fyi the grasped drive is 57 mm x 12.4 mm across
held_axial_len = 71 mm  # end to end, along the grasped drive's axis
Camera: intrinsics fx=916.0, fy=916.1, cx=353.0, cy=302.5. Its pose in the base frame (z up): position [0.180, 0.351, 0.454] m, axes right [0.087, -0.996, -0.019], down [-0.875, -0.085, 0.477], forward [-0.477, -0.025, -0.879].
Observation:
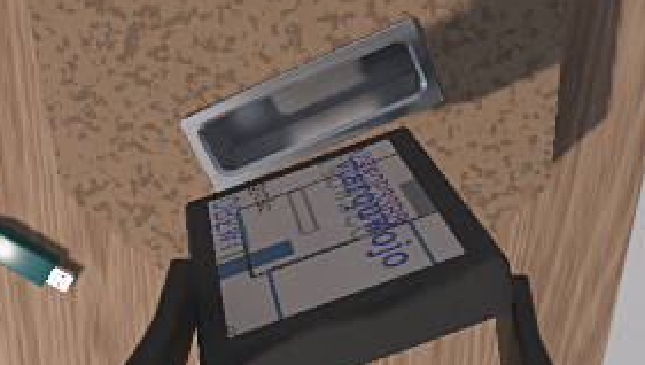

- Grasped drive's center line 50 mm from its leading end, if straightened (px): [285, 280]
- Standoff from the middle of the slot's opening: 2.80 cm
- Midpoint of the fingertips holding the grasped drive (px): [348, 291]
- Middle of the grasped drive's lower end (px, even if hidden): [303, 186]
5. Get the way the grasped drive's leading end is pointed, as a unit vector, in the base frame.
[0.00, 0.21, -0.98]
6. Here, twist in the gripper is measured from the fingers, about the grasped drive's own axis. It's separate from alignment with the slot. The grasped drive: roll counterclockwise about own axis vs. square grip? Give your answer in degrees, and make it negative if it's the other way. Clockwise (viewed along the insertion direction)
+19
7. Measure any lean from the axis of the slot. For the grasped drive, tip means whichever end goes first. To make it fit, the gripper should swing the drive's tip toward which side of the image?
Right
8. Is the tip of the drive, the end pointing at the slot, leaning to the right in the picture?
No
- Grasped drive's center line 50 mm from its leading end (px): [341, 282]
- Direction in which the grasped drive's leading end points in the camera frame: [-0.20, -0.48, 0.85]
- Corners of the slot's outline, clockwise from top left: [198, 128], [404, 39], [425, 91], [223, 176]
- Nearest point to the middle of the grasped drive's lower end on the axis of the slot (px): [303, 145]
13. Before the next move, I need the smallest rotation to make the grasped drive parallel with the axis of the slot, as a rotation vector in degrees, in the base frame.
[-12, 0, 0]
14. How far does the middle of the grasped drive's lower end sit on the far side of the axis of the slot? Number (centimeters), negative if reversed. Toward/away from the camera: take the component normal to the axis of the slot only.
+1.02
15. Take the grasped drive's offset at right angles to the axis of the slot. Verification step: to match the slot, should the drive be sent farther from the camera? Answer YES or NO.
NO
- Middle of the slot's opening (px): [310, 110]
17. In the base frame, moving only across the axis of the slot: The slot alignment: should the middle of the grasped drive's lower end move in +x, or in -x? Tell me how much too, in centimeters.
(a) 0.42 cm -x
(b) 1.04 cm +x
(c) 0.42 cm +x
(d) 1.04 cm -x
b
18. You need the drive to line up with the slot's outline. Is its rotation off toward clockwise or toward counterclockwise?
It's off toward clockwise.
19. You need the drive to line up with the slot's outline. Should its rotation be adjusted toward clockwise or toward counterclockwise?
It should be adjusted toward counterclockwise.
